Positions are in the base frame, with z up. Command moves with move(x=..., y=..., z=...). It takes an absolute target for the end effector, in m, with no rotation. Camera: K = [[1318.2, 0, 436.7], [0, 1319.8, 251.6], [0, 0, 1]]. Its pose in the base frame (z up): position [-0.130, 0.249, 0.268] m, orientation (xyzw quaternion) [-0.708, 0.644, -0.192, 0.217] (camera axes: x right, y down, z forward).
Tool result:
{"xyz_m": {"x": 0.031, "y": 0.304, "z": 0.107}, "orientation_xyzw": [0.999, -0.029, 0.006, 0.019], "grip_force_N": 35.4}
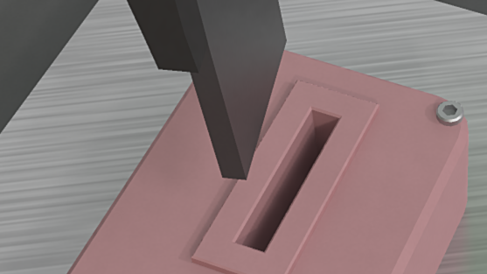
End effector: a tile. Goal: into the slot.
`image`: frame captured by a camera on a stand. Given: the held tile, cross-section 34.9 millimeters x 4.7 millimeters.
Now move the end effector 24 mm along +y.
move(x=0.031, y=0.328, z=0.107)
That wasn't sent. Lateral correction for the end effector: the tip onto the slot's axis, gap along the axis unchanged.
move(x=0.029, y=0.299, z=0.107)
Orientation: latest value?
[0.999, -0.029, 0.006, 0.019]
